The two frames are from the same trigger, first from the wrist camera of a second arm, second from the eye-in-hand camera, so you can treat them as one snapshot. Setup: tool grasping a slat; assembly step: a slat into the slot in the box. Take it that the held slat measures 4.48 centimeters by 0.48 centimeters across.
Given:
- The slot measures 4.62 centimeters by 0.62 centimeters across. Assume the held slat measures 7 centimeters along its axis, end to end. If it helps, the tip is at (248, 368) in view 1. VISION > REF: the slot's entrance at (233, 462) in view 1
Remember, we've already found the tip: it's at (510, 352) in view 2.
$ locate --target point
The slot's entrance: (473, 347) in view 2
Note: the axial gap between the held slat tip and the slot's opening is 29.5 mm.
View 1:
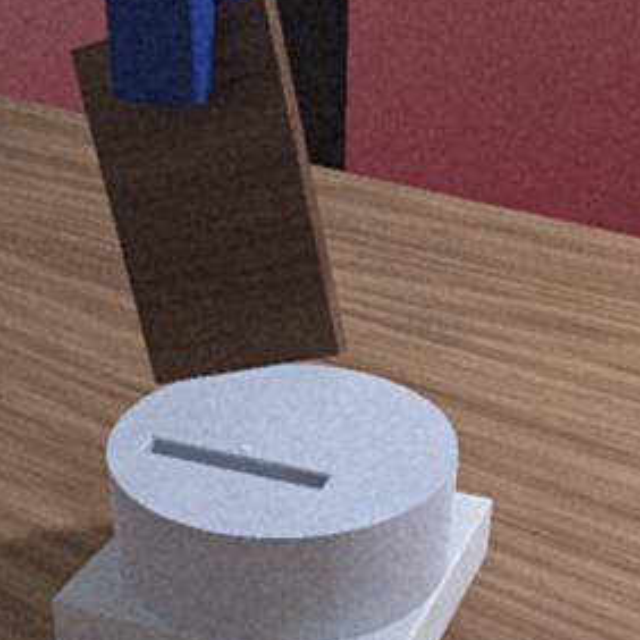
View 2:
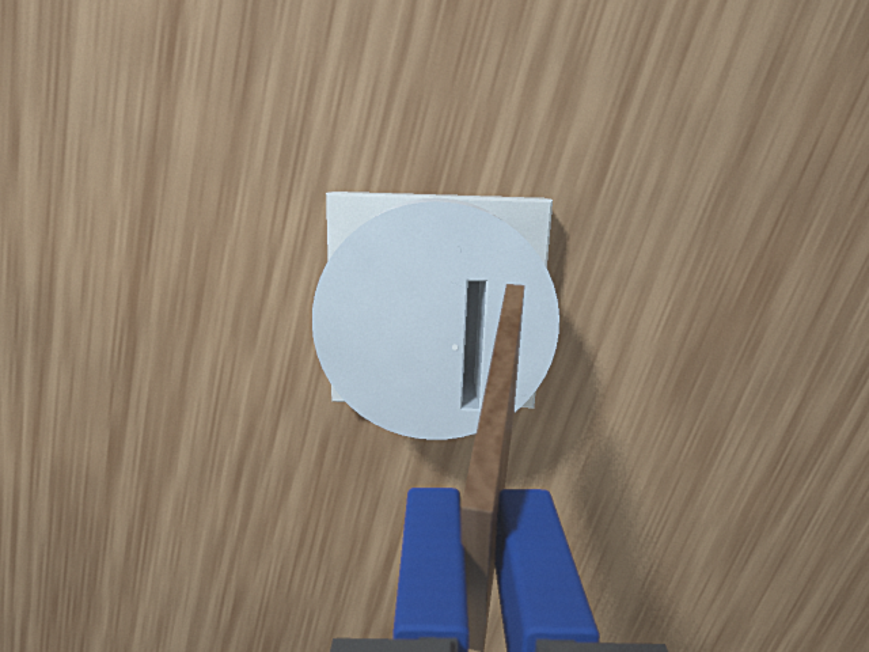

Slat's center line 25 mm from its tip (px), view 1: (221, 251)
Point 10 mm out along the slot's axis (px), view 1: (232, 424)
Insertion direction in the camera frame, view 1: [0.02, 0.81, 0.58]
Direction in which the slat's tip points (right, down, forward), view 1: [0.22, 0.93, 0.29]
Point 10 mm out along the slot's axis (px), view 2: (475, 357)
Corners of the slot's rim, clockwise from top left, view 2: (467, 281), (486, 281), (479, 409), (461, 408)
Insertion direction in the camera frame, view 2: [0.01, -0.28, 0.96]
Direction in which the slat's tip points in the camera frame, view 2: [0.21, -0.55, 0.81]
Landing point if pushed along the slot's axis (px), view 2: (499, 324)
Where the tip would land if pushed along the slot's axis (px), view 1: (252, 486)
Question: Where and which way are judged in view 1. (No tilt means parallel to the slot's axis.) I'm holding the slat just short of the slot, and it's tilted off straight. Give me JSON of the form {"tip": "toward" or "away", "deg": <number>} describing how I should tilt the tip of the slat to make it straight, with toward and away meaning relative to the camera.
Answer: {"tip": "away", "deg": 18}
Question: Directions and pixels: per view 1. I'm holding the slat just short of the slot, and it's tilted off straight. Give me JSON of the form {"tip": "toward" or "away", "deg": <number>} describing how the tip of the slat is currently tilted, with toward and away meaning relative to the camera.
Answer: {"tip": "toward", "deg": 18}
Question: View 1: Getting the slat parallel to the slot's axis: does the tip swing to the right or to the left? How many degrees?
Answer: 12° left
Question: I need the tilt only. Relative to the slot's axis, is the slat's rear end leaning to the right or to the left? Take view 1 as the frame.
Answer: Left
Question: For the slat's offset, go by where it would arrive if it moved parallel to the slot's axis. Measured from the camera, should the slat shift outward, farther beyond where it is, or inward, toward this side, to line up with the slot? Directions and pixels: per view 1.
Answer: Outward
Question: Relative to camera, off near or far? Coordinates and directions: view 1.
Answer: Near
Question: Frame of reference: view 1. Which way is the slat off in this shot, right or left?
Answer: It's off to the right.
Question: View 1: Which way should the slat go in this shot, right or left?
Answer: It should go left.
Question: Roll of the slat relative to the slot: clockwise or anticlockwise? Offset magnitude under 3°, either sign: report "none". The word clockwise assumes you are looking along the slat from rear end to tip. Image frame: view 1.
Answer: none
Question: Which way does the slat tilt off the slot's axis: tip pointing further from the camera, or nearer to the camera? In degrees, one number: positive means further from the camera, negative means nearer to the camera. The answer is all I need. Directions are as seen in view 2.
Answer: -14
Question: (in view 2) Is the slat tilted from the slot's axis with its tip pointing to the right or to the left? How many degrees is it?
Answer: 16° right
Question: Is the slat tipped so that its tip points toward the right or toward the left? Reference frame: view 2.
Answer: Its tip points toward the right.
